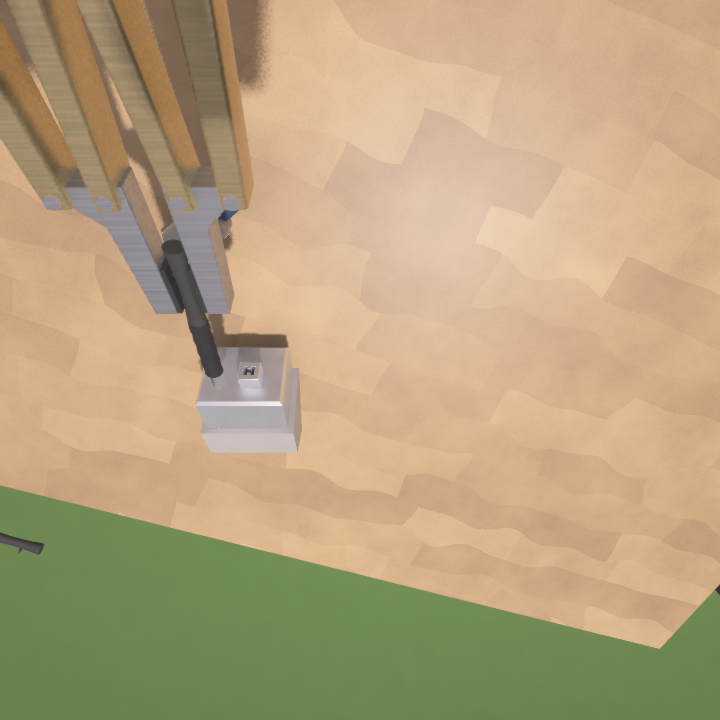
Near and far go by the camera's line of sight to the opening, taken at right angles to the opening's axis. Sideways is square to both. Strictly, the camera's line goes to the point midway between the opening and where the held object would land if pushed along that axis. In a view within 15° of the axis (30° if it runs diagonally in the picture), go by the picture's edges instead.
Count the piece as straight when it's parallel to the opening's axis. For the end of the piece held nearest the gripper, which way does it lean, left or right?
right

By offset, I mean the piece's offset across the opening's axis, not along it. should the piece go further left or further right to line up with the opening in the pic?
further right

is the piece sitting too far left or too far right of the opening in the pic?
too far left

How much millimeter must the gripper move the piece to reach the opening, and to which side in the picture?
15.3 mm to the right

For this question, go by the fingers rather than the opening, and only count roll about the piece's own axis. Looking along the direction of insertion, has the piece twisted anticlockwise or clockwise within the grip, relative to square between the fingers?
clockwise

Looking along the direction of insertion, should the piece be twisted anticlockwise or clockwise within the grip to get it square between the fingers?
anticlockwise

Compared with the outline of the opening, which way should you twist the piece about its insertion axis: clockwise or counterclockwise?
Twist it counterclockwise.

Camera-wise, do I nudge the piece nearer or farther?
farther

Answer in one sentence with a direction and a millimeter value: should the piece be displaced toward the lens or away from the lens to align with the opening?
It should be displaced 4.7 mm away from the lens.
